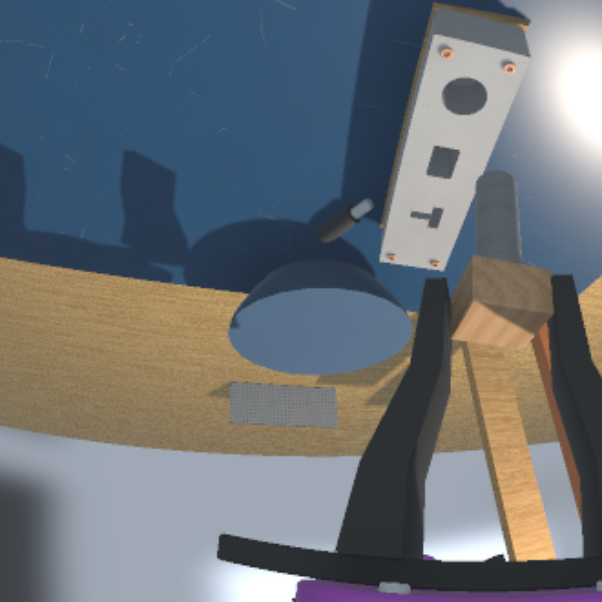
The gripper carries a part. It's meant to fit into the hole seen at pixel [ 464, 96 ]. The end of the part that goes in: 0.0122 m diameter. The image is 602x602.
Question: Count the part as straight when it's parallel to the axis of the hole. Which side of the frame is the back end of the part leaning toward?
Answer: Left
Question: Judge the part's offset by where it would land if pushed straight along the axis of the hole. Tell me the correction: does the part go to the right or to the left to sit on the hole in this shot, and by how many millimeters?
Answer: To the left, 8.3 millimeters
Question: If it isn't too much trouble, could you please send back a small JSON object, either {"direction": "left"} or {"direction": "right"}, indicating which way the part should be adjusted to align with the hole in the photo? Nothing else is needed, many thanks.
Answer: {"direction": "left"}
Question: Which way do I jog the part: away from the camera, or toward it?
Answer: toward
